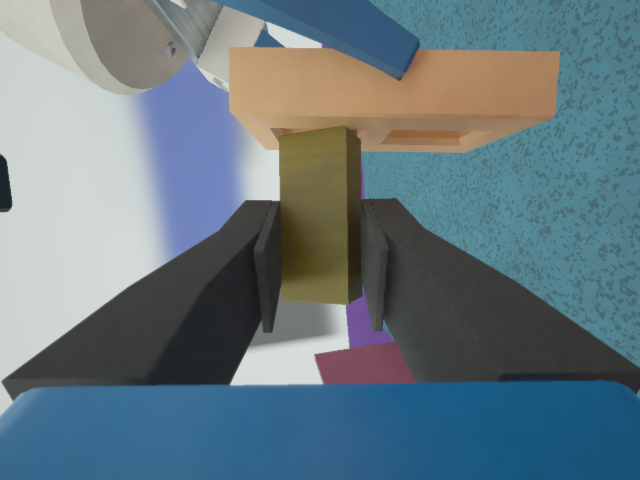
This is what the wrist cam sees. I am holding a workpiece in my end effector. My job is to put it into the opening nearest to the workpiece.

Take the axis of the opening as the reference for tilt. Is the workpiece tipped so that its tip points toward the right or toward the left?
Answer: Its tip points toward the left.
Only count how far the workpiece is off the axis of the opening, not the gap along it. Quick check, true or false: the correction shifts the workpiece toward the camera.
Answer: False
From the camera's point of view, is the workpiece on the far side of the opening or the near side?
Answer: The near side
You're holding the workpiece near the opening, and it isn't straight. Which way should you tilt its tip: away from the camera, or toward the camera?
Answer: toward
